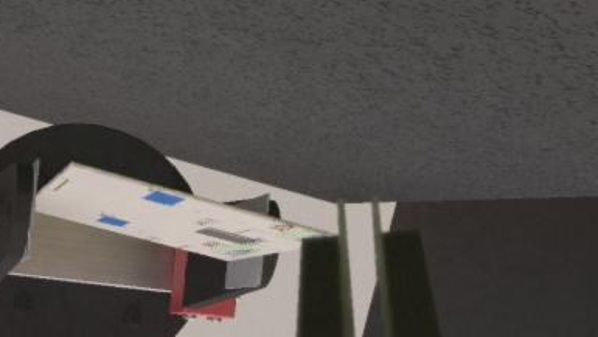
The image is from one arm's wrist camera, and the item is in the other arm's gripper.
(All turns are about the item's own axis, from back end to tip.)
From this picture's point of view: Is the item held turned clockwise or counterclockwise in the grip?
clockwise
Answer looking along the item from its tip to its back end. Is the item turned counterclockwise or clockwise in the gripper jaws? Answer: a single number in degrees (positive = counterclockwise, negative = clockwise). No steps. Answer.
-7
